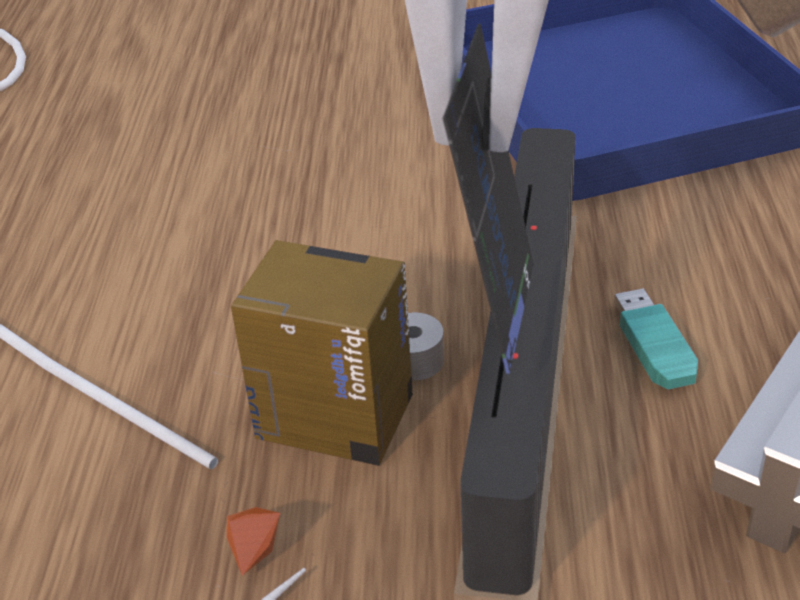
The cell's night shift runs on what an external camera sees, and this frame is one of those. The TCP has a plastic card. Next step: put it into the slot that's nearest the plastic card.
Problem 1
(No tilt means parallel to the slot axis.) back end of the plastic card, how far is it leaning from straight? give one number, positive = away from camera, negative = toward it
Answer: +3°
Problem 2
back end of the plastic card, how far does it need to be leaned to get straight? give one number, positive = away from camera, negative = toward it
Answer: -3°
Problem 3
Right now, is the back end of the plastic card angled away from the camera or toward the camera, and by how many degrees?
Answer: Away from the camera, 3 degrees
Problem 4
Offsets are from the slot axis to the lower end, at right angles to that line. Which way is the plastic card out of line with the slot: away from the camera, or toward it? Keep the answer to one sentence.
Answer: It is out of line away from the camera.
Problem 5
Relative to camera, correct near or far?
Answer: Near
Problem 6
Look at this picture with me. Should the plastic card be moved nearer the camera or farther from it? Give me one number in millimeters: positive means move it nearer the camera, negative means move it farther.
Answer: +4.7 mm
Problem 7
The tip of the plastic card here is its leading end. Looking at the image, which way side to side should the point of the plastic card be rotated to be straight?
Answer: Left
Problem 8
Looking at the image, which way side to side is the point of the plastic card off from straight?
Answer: Right
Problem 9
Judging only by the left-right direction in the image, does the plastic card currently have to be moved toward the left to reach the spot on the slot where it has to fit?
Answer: Yes
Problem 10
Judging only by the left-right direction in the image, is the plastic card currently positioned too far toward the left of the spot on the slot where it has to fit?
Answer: No
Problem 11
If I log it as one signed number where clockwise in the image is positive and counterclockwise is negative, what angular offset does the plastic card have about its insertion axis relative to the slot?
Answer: 2°
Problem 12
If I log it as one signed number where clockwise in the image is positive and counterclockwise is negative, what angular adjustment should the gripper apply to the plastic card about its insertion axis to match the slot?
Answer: -2°
